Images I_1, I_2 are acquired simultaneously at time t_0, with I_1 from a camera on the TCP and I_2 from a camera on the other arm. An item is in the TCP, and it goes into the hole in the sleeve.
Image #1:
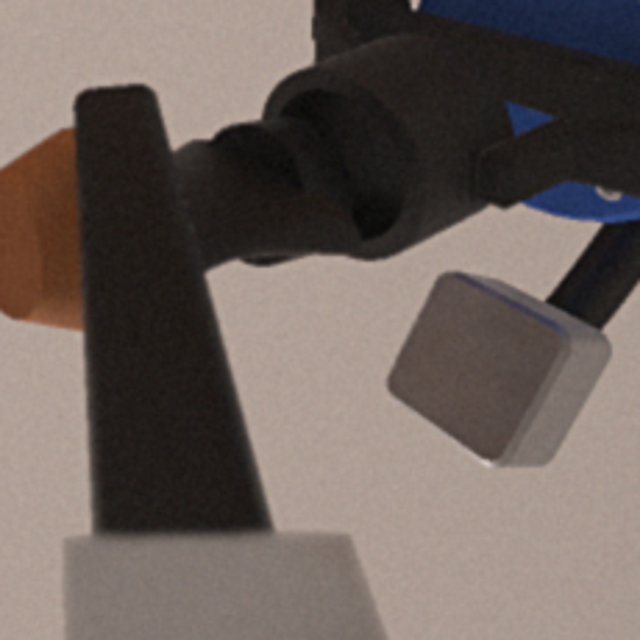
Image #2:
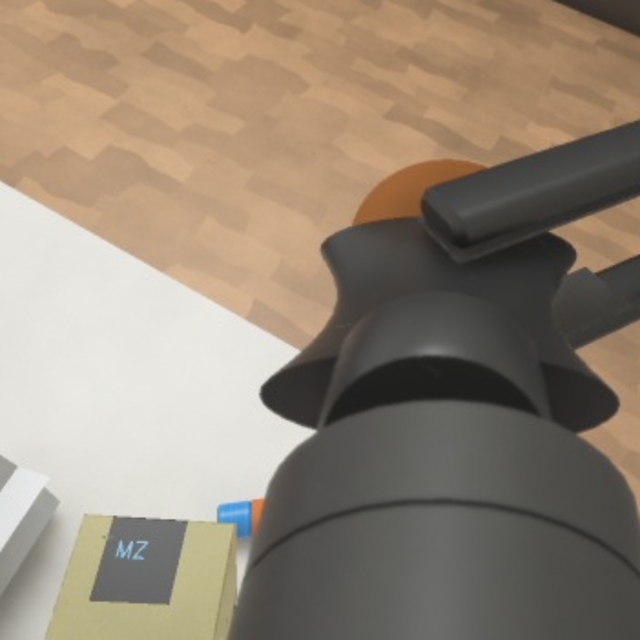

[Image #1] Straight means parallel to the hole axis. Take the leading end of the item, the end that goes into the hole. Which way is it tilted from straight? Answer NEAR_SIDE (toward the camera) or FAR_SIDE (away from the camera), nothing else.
FAR_SIDE
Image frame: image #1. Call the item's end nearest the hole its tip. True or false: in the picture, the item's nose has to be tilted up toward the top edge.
True
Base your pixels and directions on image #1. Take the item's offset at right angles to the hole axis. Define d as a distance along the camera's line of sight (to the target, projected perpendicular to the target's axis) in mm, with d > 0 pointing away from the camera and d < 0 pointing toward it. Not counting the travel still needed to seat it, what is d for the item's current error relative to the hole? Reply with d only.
2.8
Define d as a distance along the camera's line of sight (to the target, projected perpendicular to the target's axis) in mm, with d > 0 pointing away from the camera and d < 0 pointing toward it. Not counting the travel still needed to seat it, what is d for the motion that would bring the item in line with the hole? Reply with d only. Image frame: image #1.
-2.8
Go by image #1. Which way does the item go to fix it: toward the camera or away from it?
Toward the camera, 2.8 mm.
